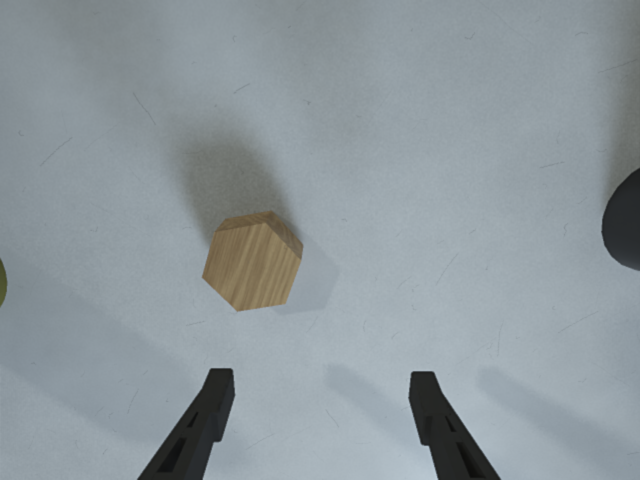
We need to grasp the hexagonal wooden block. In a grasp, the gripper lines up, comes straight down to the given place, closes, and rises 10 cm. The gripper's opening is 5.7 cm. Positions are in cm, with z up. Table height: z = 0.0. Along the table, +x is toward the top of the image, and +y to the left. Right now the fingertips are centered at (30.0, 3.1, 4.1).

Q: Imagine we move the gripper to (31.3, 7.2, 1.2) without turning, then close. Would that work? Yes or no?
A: No
